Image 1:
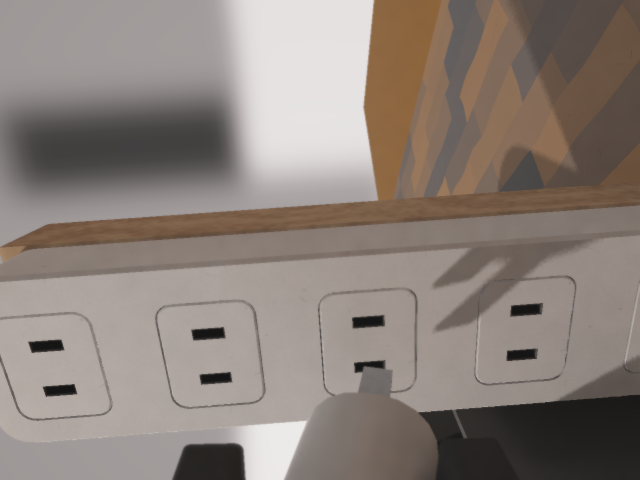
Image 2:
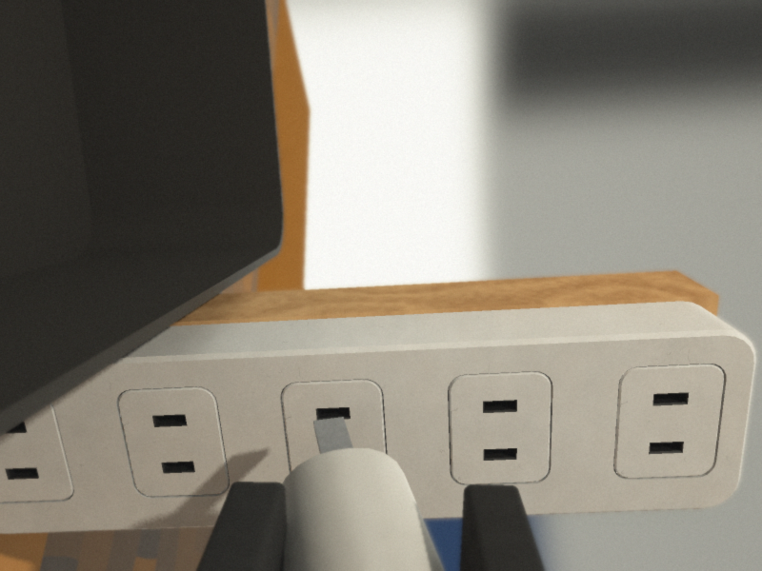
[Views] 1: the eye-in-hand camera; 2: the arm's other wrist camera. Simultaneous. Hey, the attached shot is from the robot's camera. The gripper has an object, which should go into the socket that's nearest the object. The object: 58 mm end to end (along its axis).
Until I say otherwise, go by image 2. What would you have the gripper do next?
Swing the object's rear end 15° left, pivoting on its tip. Roll it 4° counterclockwise, as seen from its rear end. Shift the object 1 mm right and 5 mm away from the camera. Then slide it straight in.
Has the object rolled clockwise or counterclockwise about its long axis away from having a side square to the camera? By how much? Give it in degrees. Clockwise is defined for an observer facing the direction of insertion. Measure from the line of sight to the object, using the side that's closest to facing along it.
clockwise, 11°
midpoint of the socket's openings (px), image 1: (369, 344)
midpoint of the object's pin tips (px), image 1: (377, 395)
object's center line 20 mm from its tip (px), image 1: (366, 460)
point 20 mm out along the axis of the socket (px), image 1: (383, 398)
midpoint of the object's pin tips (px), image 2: (328, 445)
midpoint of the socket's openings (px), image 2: (335, 437)
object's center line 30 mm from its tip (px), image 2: (356, 553)
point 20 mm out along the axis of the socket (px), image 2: (326, 490)
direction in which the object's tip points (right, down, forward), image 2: [-0.24, -0.36, 0.90]
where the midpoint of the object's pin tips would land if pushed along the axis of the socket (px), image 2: (334, 416)
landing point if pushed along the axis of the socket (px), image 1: (369, 363)
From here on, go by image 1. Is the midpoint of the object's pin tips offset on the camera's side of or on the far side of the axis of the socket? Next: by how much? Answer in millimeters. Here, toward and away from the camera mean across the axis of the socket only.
far side, 5 mm
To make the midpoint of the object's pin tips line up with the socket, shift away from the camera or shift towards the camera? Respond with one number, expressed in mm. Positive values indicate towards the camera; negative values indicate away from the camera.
5
